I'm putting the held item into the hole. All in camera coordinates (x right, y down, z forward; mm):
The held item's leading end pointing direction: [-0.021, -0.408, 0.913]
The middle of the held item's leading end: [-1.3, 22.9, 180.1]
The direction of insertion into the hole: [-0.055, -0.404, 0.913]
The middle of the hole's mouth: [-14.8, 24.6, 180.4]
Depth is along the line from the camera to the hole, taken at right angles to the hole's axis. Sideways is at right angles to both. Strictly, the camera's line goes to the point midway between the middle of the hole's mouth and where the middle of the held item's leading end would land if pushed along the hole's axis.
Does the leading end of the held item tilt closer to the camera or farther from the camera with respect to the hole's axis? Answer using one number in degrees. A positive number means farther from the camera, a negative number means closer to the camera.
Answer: -0.2

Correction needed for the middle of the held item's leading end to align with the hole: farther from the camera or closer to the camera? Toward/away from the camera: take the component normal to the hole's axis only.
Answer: farther

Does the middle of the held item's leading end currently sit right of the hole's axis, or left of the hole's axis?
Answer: right

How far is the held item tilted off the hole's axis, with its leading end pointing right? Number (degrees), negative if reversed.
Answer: +1.9
